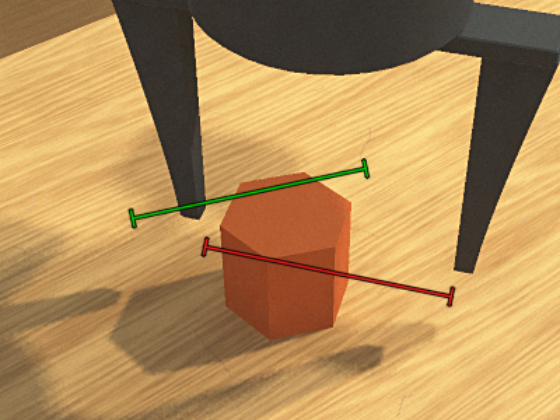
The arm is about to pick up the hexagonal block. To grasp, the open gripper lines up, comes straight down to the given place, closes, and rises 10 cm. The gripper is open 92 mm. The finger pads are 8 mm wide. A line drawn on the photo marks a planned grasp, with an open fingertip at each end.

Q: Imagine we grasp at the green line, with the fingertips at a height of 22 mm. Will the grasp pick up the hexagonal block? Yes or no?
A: No
